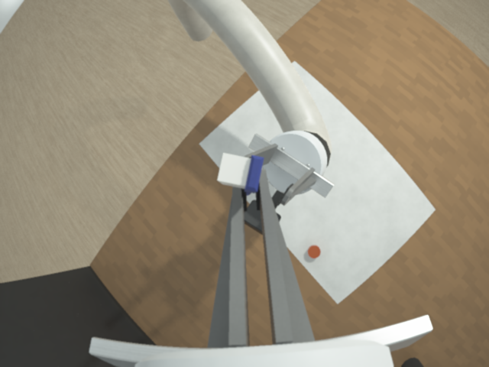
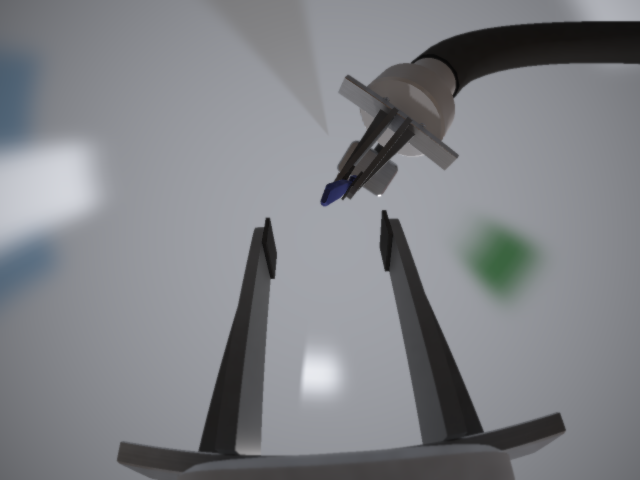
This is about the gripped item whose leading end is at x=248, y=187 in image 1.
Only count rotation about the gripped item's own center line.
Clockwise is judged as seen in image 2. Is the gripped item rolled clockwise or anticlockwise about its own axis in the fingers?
Anticlockwise

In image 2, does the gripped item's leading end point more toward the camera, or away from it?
Toward
